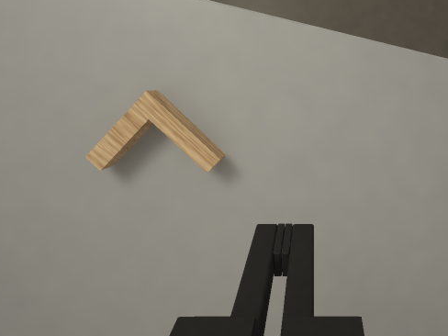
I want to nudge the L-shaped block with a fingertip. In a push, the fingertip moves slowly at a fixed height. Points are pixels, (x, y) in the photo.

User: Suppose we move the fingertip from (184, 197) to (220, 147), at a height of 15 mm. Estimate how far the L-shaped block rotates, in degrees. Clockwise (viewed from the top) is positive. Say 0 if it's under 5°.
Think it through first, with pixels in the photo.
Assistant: In the photo, it goes mostly up.
The center of mass is at (156, 133).
The push's line passes right of the center of mass.
Pushing up, right of the center of mass, turns it counterclockwise.
Answer: -21
